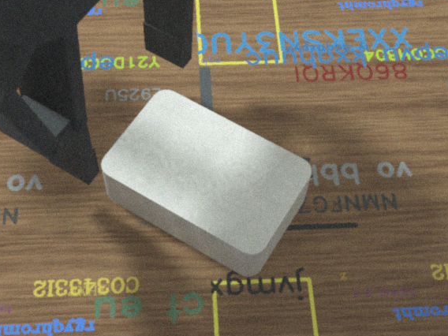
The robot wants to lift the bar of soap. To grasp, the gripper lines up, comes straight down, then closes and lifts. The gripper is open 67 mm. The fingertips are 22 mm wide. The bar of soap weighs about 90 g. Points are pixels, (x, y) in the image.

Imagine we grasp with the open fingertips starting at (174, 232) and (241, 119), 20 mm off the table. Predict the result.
It's held firmly, and lifts cleanly.
